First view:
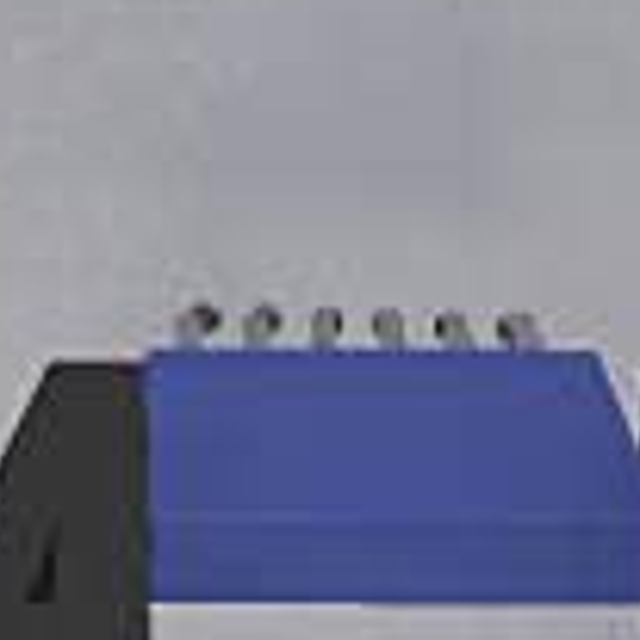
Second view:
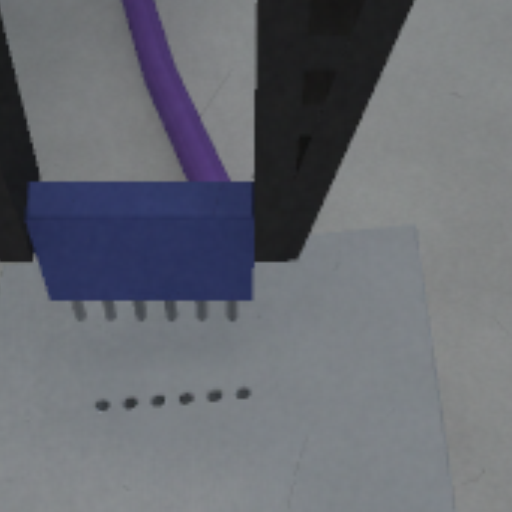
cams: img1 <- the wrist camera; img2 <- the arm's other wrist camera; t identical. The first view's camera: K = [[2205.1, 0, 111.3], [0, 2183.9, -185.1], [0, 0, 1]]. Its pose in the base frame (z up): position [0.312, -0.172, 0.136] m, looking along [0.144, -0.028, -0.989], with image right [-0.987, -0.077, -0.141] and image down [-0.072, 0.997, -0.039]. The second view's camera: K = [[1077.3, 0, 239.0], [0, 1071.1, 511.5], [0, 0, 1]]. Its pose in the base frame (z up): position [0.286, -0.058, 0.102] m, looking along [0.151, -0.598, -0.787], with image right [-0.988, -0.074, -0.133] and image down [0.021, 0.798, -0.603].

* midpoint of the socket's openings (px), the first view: [357, 324]
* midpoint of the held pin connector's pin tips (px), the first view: [355, 322]
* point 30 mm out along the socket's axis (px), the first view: [335, 455]
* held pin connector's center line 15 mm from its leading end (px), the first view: [387, 478]
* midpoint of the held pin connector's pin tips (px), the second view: [156, 315]
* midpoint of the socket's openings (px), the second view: [171, 398]
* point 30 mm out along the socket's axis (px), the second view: [117, 195]
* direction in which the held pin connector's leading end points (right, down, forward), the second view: [0.00, 0.35, 0.94]
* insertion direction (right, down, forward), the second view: [0.13, 0.60, 0.79]
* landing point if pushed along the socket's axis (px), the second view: [174, 385]
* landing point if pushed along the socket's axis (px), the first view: [361, 284]
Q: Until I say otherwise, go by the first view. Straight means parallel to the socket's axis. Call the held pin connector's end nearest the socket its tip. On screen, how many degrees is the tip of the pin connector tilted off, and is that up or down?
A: 17°, up
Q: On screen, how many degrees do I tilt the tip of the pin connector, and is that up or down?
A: 17°, down
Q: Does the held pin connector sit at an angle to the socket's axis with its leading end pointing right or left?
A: left
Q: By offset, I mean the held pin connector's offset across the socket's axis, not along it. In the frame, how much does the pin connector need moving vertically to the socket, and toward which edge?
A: 2.3 mm, toward the bottom edge
